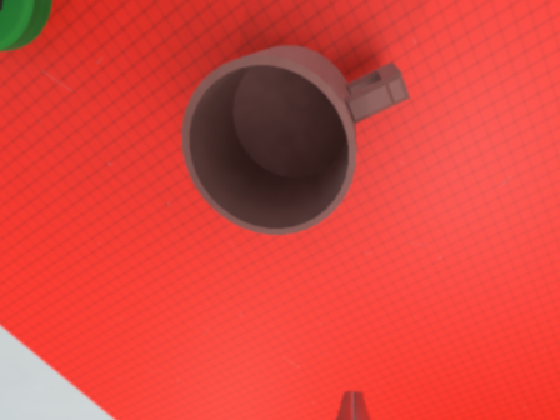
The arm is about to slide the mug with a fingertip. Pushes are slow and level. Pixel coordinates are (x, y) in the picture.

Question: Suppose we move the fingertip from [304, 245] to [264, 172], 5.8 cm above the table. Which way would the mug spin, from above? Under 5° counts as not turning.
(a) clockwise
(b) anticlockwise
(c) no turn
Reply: a
